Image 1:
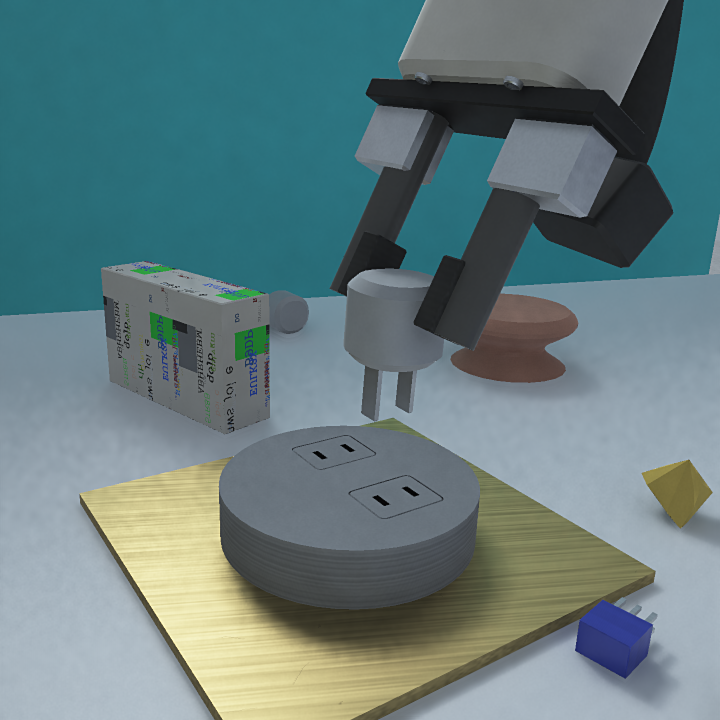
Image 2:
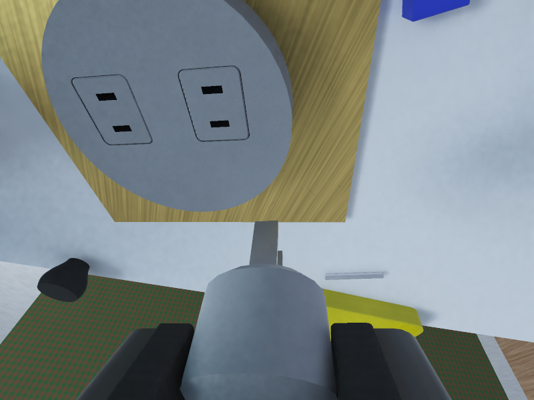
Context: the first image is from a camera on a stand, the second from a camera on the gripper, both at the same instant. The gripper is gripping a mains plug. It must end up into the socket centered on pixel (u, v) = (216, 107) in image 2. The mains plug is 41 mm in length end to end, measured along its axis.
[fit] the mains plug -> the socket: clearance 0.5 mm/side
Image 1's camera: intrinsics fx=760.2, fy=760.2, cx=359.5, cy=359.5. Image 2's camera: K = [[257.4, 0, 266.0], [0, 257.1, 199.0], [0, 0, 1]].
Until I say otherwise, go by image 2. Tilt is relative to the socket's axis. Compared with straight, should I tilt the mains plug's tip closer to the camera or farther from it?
Closer to the camera.
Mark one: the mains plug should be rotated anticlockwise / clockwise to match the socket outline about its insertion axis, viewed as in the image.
clockwise
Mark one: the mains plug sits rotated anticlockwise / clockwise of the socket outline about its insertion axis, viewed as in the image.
anticlockwise
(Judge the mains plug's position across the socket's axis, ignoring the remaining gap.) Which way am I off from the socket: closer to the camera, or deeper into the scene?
Deeper into the scene.
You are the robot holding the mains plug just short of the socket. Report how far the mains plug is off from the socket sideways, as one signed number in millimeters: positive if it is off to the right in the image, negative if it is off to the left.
+28 mm
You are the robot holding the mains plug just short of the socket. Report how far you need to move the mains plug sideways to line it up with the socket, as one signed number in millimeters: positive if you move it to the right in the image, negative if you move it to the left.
-28 mm
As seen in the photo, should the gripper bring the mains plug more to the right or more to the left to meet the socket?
It should bring it more to the left.
